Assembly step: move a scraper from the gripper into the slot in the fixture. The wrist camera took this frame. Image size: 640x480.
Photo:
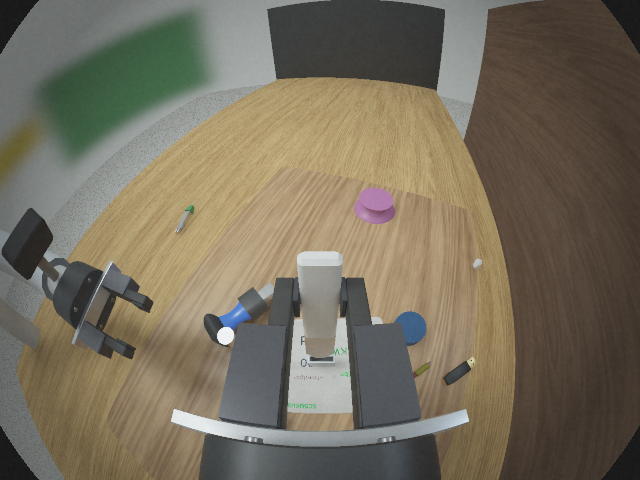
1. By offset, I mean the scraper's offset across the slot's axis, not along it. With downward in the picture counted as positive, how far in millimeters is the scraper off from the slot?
+9.1 mm
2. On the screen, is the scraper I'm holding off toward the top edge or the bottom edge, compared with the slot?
bottom
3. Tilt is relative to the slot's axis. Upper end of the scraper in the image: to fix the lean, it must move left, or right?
left
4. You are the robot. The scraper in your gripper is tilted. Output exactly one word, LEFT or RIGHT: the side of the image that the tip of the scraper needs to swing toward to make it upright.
RIGHT
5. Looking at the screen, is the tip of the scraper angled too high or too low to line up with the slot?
Too low
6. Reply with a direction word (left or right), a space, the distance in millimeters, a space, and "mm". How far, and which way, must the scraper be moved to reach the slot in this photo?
left 2.0 mm
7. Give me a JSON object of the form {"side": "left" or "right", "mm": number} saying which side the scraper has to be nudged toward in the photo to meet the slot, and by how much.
{"side": "left", "mm": 2.0}
